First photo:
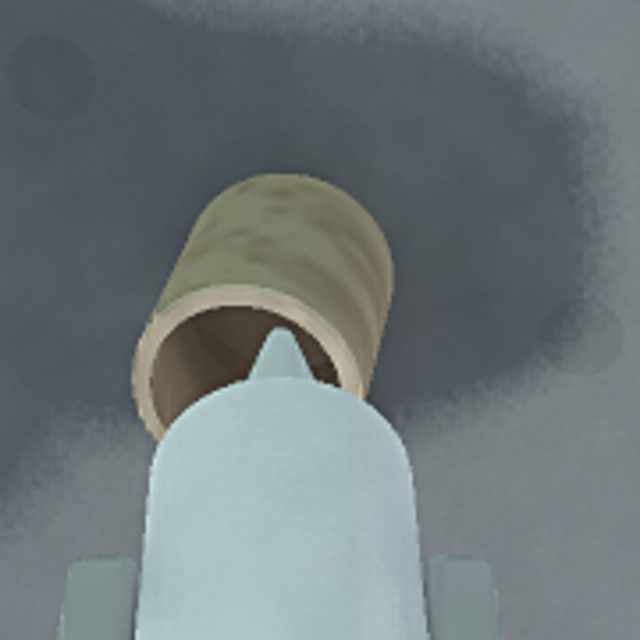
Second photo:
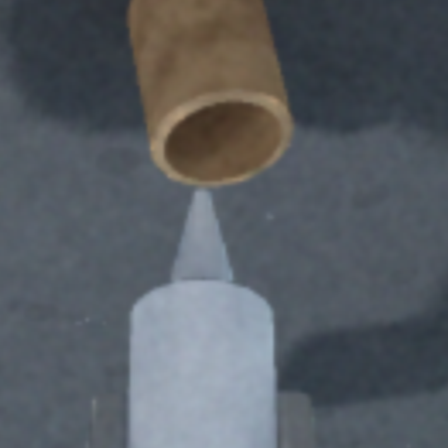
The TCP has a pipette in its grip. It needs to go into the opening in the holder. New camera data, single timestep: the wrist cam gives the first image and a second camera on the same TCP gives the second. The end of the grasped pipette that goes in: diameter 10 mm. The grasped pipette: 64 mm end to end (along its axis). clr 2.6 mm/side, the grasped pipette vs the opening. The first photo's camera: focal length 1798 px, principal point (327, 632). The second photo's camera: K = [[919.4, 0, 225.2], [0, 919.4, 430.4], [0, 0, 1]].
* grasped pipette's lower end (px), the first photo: (280, 340)
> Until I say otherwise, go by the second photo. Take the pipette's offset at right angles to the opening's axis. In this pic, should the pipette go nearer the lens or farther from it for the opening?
Nearer
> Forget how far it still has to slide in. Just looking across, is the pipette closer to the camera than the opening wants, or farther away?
farther away
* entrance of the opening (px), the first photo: (245, 394)
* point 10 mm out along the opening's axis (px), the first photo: (221, 460)
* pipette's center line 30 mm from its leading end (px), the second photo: (202, 397)
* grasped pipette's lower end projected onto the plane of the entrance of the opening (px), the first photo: (286, 324)
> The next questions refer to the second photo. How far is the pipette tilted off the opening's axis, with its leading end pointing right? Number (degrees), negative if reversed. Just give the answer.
9
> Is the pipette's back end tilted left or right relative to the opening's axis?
left
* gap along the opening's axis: 0.0026 m
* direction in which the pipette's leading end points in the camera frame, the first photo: [-0.02, -0.64, 0.77]
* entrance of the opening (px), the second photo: (223, 143)
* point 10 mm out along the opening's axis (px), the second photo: (237, 209)
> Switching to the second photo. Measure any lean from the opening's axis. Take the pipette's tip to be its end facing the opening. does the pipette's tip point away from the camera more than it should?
yes
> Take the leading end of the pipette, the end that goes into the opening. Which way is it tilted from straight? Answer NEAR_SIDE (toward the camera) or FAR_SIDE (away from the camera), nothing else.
FAR_SIDE
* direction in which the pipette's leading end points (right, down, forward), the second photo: [-0.01, -0.92, 0.40]
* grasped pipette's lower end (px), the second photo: (201, 193)
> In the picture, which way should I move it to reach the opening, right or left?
right
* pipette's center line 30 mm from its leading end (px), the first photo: (281, 590)
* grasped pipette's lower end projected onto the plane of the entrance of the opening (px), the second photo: (198, 177)
